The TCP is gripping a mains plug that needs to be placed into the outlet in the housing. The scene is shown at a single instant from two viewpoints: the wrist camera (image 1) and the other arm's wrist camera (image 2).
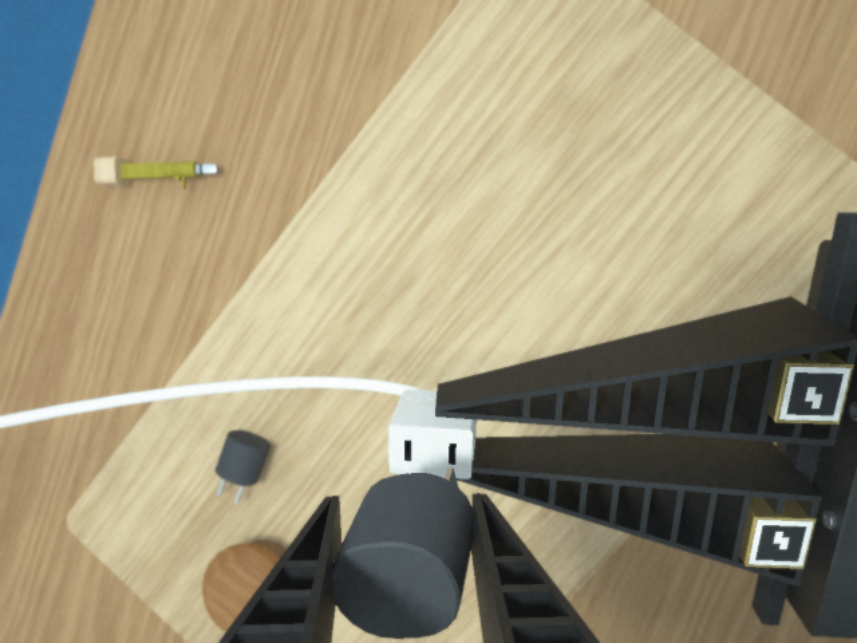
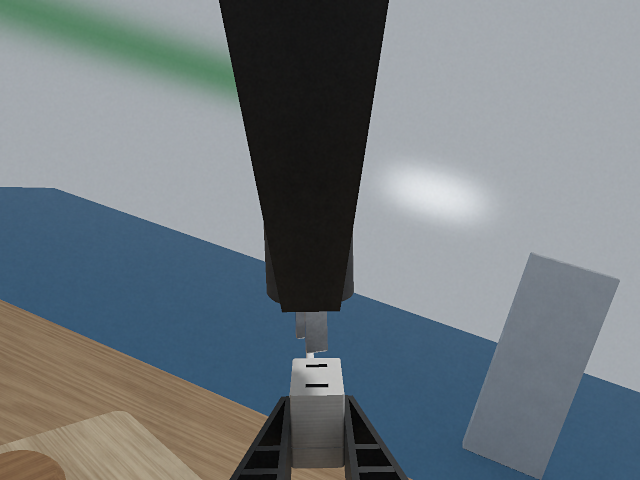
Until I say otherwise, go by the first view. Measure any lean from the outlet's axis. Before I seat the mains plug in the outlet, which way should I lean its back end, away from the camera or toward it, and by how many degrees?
Toward the camera, by 2 degrees.

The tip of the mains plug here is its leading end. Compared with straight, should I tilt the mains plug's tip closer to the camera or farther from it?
Farther from the camera.

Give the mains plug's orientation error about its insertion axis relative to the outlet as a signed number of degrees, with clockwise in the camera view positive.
-15°

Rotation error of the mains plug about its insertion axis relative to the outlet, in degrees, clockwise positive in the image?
-15

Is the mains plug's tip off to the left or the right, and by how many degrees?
The right, 3°

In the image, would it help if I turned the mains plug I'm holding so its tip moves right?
No

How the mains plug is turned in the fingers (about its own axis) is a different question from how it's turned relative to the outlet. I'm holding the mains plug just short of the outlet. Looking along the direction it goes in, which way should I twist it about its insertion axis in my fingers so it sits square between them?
Clockwise

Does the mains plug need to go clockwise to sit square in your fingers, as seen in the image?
Yes

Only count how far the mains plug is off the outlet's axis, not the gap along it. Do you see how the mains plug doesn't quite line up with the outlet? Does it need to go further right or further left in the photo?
It needs to go further left.

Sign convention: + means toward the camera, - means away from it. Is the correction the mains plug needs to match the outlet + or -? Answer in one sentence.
The correction is +.

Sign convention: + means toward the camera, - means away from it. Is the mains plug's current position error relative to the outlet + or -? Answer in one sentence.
The error is -.

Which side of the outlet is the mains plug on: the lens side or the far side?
the far side
